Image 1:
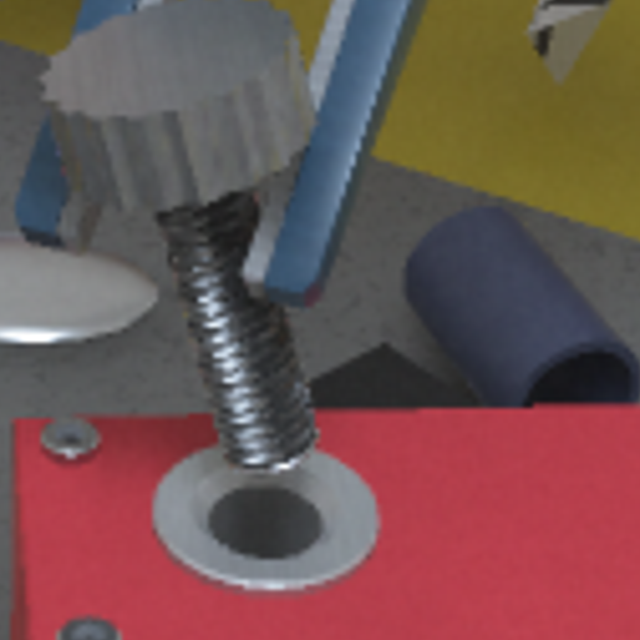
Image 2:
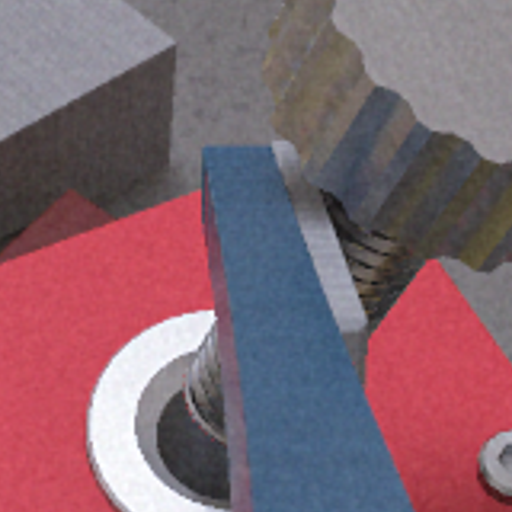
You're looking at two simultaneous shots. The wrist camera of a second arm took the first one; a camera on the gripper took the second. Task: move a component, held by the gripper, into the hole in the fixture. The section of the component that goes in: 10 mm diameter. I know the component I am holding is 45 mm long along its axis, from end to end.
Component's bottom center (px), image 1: (272, 448)
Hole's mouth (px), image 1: (266, 508)
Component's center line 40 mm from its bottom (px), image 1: (178, 97)
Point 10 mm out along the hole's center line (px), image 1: (272, 431)
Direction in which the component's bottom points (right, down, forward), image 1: [0.23, 0.84, 0.49]
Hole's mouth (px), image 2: (229, 425)
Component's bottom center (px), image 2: (241, 400)
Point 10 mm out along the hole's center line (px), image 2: (238, 355)
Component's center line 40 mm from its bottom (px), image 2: (472, 65)
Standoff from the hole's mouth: 6 mm
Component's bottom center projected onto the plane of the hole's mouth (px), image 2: (236, 444)
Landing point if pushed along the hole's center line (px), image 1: (268, 497)
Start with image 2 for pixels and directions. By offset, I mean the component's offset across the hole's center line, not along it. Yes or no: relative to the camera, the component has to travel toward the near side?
No
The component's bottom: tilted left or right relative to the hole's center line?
Left
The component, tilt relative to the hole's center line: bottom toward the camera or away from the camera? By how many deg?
Toward, 2.8°
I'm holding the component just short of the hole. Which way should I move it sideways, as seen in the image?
Left.
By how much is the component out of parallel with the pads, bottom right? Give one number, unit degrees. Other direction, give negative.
-16.9
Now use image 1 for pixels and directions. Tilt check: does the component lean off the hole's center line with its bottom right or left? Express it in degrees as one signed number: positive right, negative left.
16.4
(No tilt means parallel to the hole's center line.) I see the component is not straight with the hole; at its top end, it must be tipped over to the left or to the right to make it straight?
It must be tipped to the right.
